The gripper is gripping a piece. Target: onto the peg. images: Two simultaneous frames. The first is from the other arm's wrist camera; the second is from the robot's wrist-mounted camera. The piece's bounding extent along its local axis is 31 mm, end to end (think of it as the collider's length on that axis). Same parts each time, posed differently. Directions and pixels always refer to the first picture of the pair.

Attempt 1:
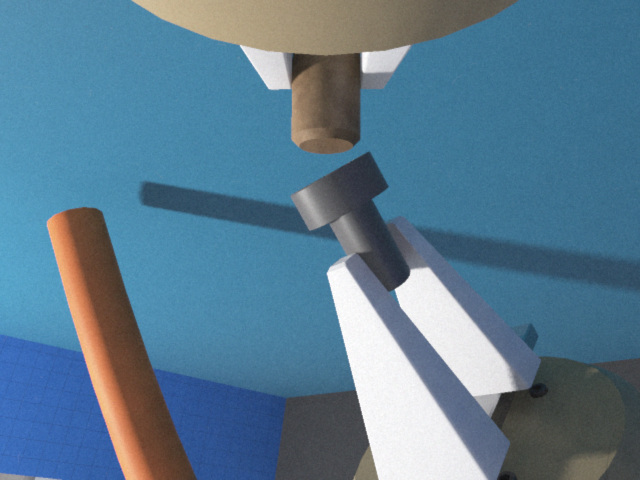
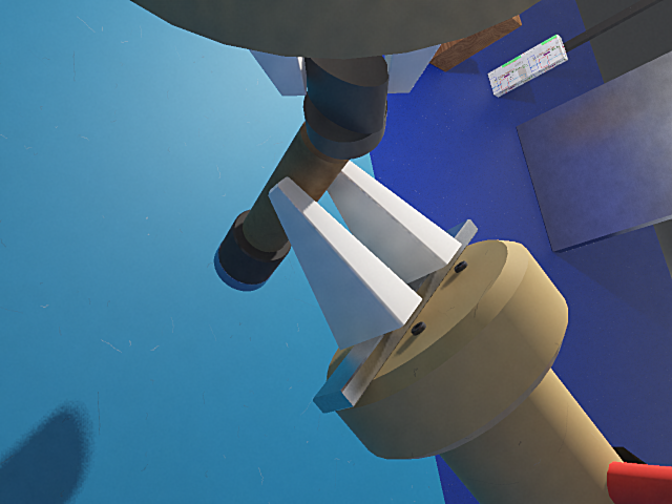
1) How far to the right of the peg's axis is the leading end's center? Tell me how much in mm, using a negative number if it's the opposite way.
1
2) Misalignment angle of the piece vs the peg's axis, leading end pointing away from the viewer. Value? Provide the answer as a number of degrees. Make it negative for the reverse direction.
-14
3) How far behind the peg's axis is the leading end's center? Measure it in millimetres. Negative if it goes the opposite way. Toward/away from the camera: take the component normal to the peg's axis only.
-2
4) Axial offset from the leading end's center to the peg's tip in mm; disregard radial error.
8 mm

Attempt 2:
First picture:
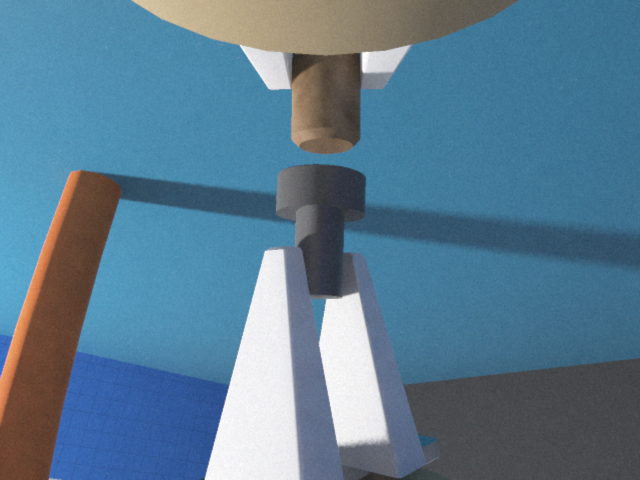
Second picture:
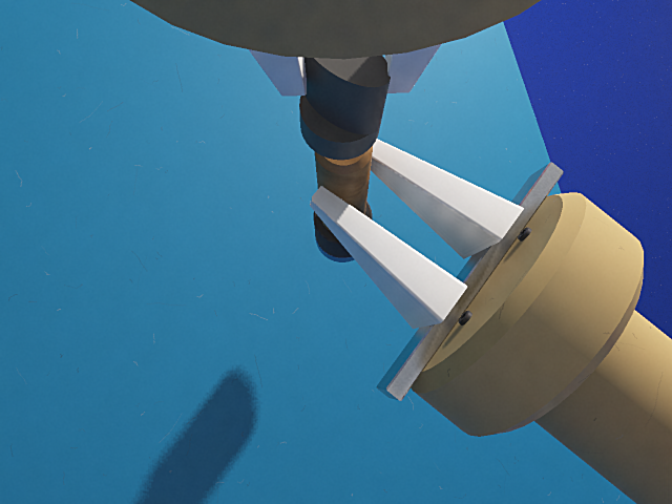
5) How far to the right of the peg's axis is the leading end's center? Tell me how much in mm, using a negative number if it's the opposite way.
-1
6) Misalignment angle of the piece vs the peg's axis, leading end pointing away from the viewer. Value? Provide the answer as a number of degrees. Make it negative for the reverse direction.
2
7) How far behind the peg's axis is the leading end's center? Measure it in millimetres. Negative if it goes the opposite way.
2
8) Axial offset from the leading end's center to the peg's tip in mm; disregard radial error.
8 mm
